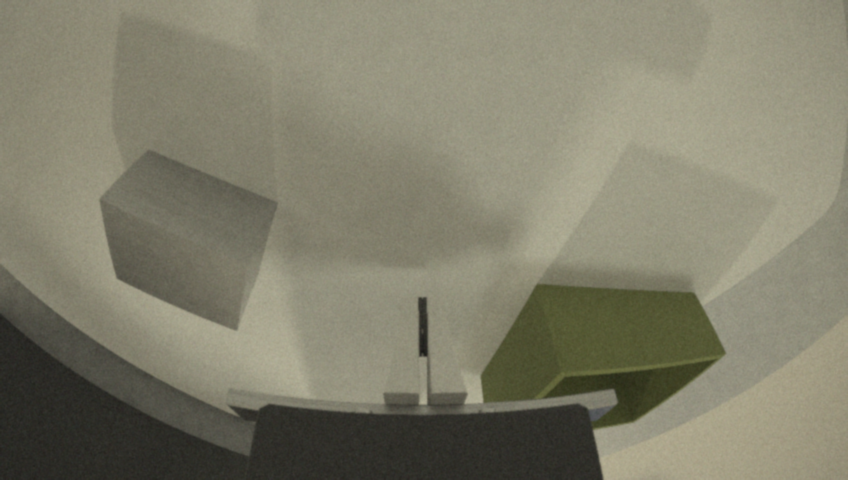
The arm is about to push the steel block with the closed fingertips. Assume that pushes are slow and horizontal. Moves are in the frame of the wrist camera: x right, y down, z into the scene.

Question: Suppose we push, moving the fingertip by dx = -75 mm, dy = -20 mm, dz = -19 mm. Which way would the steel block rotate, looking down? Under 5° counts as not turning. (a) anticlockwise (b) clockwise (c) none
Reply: c

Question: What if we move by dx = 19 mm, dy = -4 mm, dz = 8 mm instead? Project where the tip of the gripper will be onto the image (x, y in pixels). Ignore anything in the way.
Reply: (467, 286)
